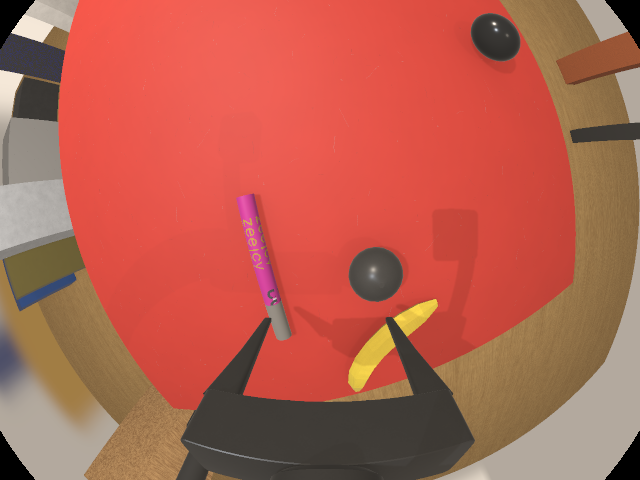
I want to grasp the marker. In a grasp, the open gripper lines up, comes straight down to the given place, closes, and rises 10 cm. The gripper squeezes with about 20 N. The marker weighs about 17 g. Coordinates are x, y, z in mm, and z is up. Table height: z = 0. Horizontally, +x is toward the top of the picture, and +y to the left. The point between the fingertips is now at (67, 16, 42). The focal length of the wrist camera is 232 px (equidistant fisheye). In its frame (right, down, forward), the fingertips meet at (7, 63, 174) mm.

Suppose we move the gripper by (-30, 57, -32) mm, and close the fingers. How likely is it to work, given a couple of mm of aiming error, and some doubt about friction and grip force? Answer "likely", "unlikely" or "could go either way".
could go either way
